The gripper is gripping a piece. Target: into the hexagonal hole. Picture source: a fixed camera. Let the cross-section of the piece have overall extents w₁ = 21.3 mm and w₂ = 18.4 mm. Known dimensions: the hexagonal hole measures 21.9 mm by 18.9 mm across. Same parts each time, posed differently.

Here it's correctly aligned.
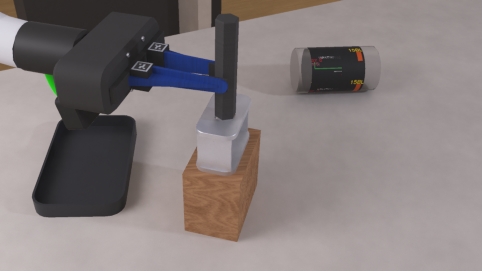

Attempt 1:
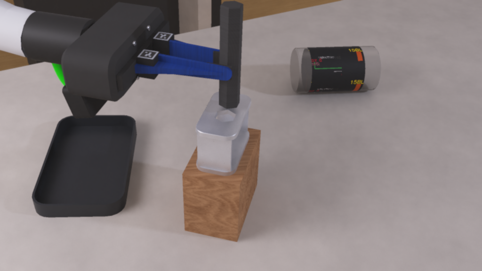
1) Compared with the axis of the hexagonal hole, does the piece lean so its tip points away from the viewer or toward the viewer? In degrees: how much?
toward, 4 degrees
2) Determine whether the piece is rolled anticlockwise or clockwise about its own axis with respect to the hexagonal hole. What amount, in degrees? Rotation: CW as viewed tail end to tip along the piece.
0 degrees
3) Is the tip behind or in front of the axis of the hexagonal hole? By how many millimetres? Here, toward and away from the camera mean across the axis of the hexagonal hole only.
behind, 12.4 mm
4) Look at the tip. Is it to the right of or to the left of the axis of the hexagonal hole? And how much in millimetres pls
right, 3.7 mm
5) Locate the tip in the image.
[229, 104]

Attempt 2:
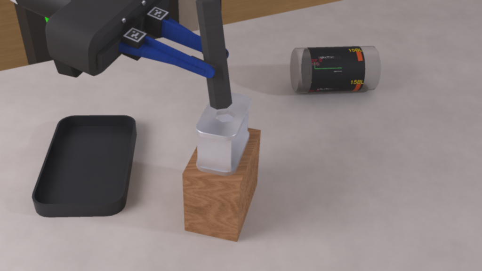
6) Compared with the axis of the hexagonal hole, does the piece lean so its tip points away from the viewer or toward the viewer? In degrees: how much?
toward, 12 degrees
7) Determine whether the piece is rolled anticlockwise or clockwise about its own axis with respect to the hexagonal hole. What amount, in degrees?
clockwise, 9 degrees
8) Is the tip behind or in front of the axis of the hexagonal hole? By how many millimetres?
in front, 1.6 mm
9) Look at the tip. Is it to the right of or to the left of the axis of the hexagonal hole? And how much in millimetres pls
left, 3.9 mm
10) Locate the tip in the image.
[221, 105]

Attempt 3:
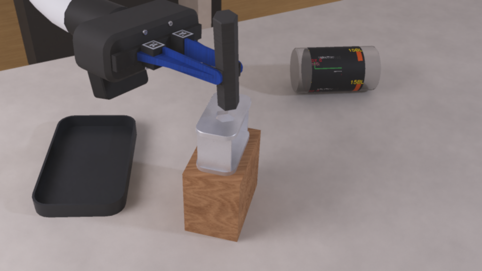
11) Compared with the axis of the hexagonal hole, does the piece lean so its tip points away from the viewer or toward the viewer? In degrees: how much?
away, 11 degrees
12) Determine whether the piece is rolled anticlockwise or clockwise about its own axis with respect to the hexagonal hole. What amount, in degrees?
clockwise, 2 degrees
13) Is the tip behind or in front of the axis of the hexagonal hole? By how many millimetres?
behind, 2.2 mm
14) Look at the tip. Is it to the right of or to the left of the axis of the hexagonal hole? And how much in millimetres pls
right, 3.0 mm
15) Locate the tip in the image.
[228, 104]

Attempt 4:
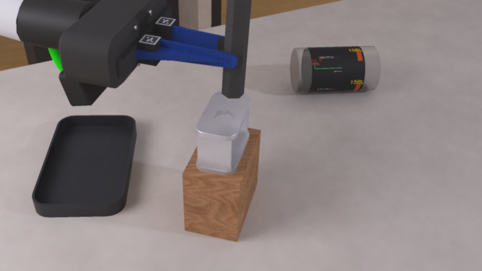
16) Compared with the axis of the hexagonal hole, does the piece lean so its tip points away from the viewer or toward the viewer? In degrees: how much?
toward, 7 degrees
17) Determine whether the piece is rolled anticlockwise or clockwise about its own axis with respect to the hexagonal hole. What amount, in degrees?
clockwise, 10 degrees
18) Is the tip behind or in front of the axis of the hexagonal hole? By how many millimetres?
in front, 1.3 mm
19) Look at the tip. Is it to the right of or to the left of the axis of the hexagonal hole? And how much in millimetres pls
right, 6.6 mm
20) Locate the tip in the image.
[232, 94]

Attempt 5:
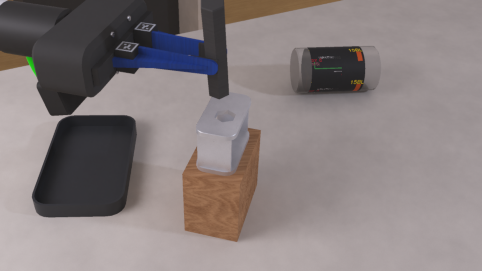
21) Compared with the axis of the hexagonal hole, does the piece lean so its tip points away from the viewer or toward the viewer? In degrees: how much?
away, 14 degrees
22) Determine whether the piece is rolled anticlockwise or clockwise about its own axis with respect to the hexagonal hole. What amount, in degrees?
anticlockwise, 17 degrees
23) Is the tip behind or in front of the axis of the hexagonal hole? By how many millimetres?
in front, 4.3 mm
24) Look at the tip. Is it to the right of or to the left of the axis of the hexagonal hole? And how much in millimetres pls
left, 6.2 mm
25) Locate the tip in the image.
[219, 91]

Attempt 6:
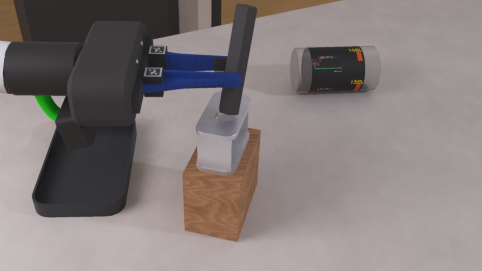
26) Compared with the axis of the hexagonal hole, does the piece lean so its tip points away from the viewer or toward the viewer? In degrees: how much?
toward, 17 degrees
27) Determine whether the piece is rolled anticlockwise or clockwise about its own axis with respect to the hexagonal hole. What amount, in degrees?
anticlockwise, 18 degrees
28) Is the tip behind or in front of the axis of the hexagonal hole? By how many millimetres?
in front, 3.2 mm
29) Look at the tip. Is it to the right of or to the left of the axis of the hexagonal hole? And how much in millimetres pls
right, 3.1 mm
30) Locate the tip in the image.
[228, 112]
